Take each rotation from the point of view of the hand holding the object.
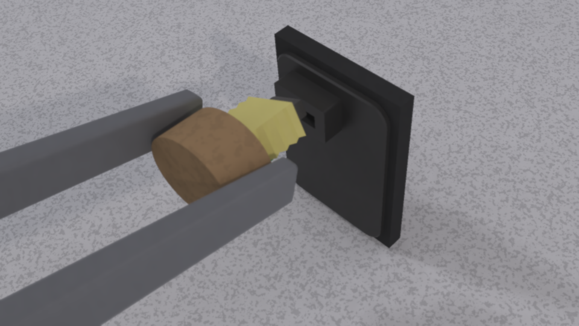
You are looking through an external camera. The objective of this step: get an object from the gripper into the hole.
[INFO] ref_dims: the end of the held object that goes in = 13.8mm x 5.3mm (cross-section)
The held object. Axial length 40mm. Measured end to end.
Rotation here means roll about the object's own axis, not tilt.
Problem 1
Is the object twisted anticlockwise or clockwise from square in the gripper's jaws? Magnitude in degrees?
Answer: Anticlockwise, 26°
